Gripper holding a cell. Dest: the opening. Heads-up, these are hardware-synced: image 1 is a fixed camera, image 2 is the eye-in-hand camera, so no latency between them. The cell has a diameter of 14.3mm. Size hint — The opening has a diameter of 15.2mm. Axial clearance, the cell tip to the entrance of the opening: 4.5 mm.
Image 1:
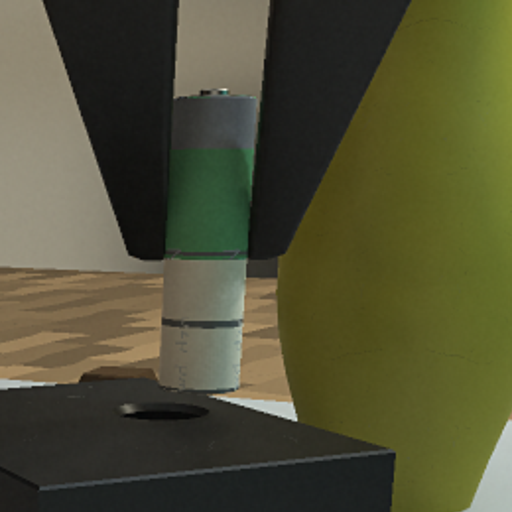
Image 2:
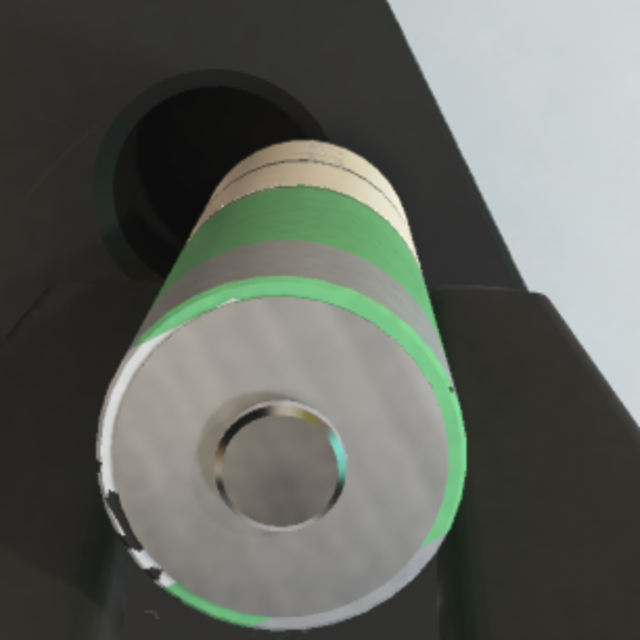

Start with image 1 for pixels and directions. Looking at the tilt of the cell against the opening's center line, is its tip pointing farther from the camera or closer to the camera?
Closer
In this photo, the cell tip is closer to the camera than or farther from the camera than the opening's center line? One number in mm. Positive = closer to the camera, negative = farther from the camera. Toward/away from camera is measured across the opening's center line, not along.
2.1
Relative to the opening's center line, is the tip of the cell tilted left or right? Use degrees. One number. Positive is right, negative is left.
-1
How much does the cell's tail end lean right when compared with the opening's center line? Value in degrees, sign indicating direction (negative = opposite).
1
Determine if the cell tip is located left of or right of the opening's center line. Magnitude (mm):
6.6 mm right
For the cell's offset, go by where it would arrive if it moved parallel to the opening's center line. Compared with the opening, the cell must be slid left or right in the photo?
Left
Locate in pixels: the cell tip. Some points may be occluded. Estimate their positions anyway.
[198, 389]
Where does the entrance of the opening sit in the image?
[160, 411]
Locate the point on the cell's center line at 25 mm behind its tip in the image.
[205, 247]
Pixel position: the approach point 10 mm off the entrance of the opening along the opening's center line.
[162, 356]
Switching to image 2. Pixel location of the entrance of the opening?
[216, 195]
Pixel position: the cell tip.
[305, 243]
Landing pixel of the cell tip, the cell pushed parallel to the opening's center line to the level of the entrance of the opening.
[307, 231]
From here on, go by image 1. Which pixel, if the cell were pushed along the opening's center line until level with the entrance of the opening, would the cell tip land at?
[197, 413]
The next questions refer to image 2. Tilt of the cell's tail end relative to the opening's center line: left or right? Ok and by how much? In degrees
1 degree right
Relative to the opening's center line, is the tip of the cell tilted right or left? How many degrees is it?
1 degree left
